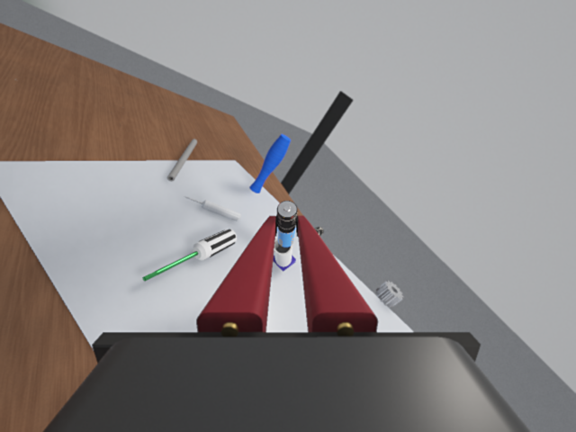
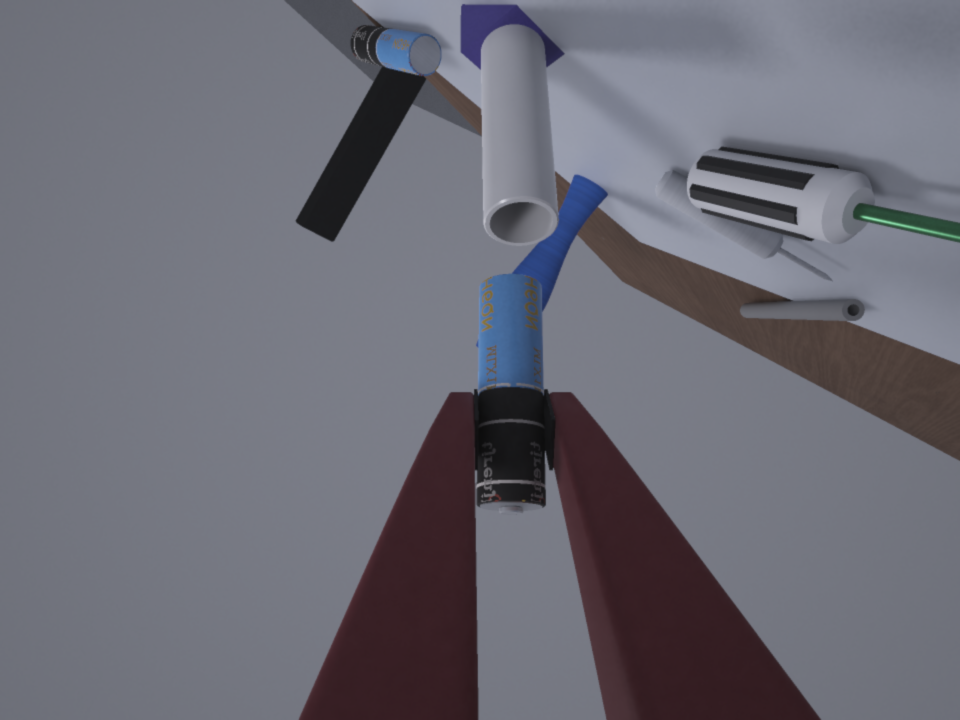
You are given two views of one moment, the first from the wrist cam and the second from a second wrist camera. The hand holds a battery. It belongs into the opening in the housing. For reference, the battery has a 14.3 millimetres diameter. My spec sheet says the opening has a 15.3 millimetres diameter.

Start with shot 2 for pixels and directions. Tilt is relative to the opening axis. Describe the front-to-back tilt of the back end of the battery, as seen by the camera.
Leaning away from the camera

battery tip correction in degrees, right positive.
-2

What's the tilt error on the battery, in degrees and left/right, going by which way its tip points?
2° right

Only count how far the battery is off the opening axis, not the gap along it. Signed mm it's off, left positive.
3.1 mm

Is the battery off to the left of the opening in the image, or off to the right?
It's off to the left.

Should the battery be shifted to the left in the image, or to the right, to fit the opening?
It should be shifted to the right.
